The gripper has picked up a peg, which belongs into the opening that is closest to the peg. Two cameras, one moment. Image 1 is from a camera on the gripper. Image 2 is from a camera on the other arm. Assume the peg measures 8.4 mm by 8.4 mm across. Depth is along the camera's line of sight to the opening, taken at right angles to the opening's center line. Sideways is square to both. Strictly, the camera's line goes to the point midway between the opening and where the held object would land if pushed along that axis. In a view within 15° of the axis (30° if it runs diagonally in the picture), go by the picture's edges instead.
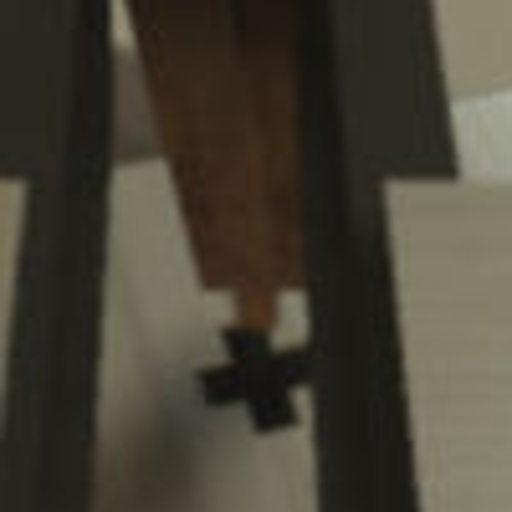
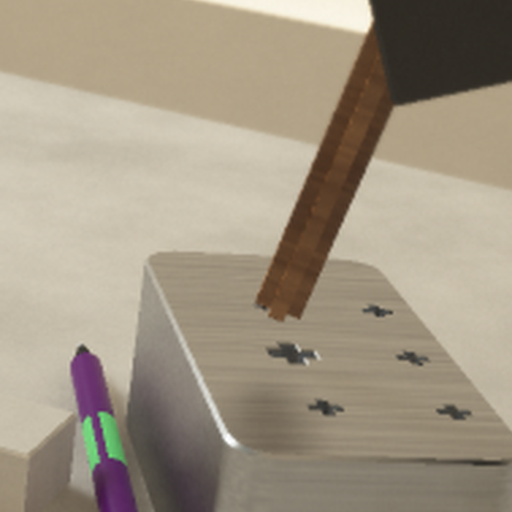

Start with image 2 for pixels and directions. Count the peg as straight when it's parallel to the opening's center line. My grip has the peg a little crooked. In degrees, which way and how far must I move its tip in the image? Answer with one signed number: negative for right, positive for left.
-12.2°
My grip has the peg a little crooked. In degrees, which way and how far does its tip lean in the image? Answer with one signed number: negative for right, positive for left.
12.2°
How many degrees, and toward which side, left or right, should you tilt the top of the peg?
12.2 degrees, left
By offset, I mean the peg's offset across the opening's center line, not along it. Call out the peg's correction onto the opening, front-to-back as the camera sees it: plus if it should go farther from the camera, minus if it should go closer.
+1 mm
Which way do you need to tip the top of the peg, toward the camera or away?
away
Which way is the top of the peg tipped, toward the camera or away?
toward
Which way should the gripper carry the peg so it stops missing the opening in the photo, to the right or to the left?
It should carry it to the right.
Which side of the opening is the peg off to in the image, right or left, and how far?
Left, 4 mm
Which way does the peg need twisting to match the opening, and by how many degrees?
Counterclockwise, 18.1°
